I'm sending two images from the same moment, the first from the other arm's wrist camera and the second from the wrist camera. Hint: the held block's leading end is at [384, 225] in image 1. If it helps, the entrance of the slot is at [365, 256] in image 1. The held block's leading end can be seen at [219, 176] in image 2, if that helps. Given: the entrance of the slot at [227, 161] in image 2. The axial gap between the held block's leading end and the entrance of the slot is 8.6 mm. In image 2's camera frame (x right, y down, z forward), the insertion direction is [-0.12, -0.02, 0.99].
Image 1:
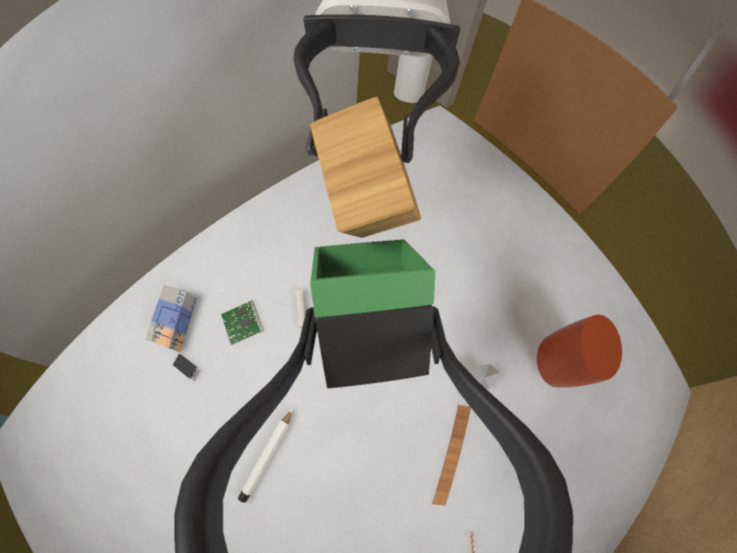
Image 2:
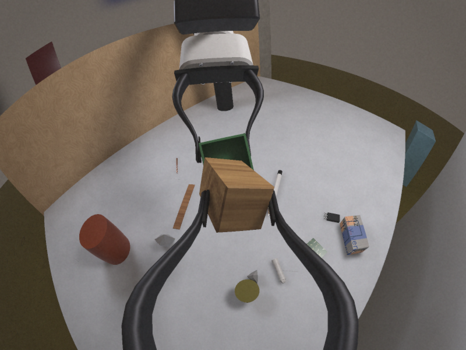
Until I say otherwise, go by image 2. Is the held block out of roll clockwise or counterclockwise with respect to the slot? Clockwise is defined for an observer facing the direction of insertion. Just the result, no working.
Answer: clockwise

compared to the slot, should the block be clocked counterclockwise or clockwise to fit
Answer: counterclockwise

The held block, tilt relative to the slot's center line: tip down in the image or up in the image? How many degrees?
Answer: 21° up

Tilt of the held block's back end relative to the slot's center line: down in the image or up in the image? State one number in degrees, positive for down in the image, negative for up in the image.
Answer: 21

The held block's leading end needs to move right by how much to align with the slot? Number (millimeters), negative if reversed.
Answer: 6.5

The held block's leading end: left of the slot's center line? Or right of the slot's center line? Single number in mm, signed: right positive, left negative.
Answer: -6.5

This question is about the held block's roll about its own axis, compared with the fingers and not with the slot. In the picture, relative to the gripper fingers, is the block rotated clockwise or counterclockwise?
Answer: It's rotated clockwise.

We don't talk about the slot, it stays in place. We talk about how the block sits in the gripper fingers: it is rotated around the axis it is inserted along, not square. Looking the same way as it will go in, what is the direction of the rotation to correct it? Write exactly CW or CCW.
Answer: CCW

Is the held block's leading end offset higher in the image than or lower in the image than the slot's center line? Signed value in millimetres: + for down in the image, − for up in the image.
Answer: 12.3

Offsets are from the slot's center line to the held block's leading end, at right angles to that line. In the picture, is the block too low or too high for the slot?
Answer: It's too low in the picture.

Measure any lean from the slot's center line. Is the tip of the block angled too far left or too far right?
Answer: Too far left

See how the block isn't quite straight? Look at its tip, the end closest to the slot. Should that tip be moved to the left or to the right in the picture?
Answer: Right

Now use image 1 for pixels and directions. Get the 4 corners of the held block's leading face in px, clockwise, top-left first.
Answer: [341, 232], [412, 209], [419, 220], [362, 238]

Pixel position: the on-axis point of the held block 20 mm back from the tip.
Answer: [370, 180]

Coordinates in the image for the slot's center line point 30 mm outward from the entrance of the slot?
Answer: [361, 173]

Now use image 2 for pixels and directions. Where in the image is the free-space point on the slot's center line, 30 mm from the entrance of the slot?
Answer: [231, 158]

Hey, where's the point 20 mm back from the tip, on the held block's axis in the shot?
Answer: [228, 188]

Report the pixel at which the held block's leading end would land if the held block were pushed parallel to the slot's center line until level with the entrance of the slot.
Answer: [219, 176]

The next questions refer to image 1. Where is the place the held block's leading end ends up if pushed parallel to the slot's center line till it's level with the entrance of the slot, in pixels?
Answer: [384, 246]

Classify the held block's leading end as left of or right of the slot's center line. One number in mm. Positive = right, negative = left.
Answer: 7.4

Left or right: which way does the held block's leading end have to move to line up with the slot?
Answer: left
